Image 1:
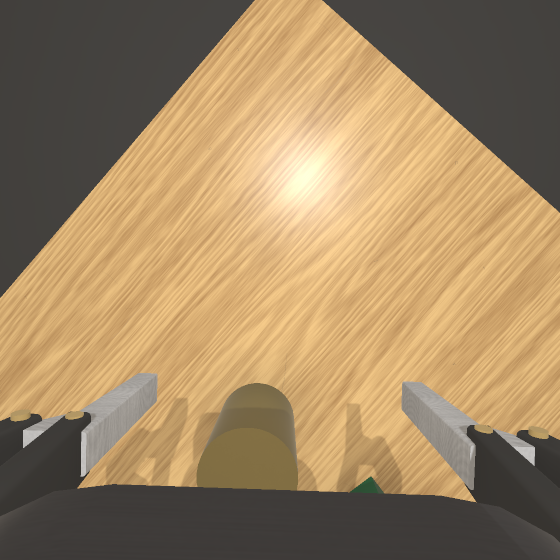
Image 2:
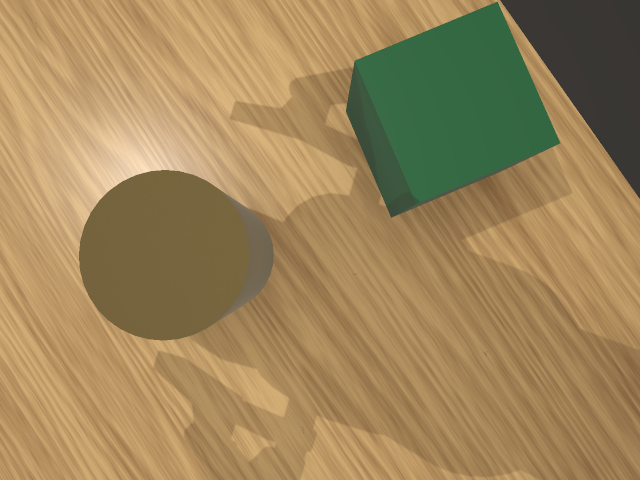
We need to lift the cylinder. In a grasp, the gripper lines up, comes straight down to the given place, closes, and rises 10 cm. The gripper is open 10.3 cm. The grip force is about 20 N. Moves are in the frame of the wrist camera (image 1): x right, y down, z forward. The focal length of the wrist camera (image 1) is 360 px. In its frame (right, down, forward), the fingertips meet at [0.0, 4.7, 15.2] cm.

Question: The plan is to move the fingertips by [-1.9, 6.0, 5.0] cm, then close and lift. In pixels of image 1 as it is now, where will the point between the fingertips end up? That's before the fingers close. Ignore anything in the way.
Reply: [245, 471]

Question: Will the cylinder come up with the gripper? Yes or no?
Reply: Yes

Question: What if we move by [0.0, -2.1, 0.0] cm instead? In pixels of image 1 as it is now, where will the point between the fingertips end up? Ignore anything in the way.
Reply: [279, 342]

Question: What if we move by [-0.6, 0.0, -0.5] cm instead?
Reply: [265, 395]

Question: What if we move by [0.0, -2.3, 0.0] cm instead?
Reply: [279, 337]

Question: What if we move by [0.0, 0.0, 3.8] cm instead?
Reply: [279, 369]

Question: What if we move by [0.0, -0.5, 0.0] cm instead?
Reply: [279, 379]

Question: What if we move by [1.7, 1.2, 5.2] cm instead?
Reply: [309, 384]

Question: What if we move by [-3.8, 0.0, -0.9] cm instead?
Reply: [183, 398]

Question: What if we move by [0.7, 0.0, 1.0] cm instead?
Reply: [293, 384]
